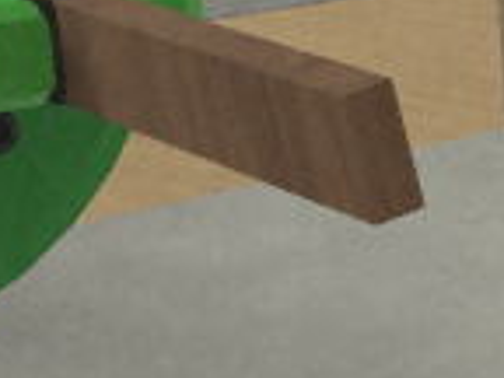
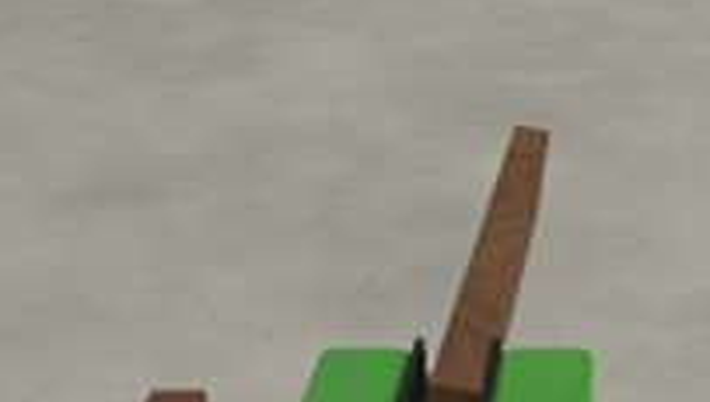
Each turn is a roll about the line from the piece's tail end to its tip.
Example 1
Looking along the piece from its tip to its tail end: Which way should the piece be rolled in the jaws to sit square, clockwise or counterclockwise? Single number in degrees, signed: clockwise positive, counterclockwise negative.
10
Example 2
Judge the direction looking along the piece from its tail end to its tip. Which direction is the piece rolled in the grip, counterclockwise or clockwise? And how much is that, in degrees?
Clockwise, 10°
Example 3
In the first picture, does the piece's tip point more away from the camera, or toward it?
Toward
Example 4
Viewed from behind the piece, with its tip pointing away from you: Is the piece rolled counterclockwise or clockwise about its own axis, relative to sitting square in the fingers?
Clockwise
